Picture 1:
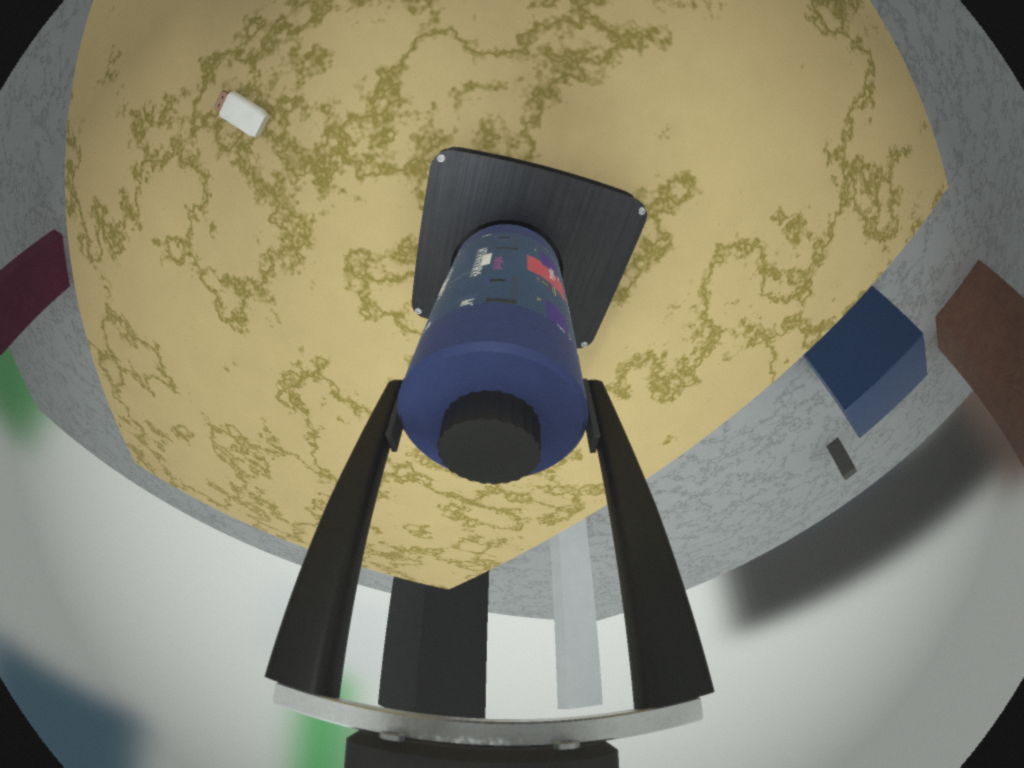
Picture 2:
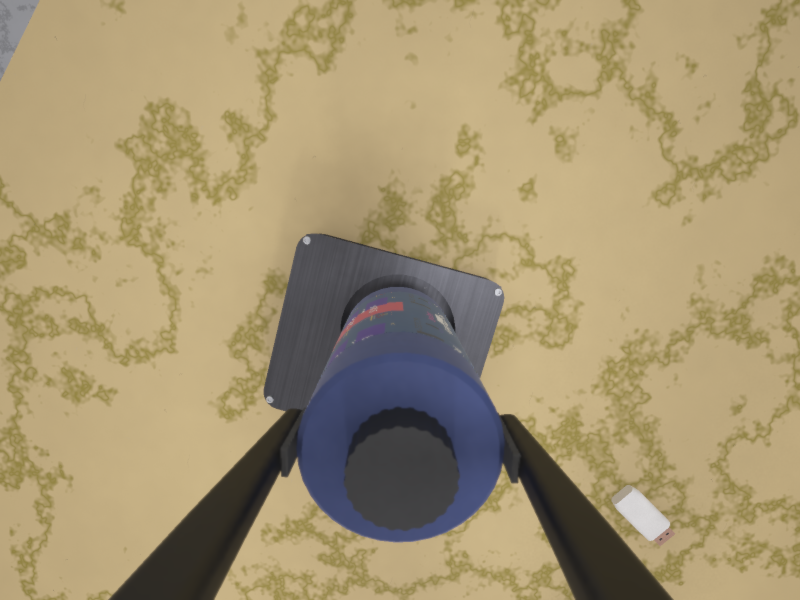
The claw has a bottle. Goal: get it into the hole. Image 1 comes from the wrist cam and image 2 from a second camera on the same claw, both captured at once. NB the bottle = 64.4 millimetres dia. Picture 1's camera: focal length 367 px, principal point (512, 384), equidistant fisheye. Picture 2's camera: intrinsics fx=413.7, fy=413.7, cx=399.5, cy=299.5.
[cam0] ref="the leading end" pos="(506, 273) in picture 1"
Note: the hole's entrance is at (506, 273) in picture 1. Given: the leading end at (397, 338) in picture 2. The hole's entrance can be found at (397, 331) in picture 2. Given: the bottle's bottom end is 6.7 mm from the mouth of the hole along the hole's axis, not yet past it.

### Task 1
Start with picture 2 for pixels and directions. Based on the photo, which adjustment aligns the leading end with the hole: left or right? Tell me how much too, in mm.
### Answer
0.0 mm
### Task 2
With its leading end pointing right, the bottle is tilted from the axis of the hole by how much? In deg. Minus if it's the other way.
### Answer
-1
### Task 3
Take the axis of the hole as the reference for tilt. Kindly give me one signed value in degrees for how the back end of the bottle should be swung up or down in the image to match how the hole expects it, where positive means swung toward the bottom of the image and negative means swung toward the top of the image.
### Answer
-2°
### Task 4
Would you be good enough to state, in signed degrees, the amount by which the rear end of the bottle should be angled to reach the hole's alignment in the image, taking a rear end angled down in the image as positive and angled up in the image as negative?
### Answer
-2°
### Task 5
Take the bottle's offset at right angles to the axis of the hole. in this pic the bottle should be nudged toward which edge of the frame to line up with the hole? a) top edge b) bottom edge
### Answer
a
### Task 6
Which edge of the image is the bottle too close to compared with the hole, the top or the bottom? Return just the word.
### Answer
bottom
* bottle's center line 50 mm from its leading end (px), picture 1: (502, 313)
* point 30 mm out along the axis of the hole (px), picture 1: (505, 296)
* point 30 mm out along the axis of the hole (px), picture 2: (396, 344)
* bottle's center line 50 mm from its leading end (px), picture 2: (398, 368)
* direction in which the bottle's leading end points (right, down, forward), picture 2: [-0.01, -0.19, 0.98]
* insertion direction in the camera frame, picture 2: [0.01, -0.15, 0.99]
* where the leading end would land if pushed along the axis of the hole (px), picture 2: (397, 336)
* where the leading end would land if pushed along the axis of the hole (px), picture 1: (506, 269)
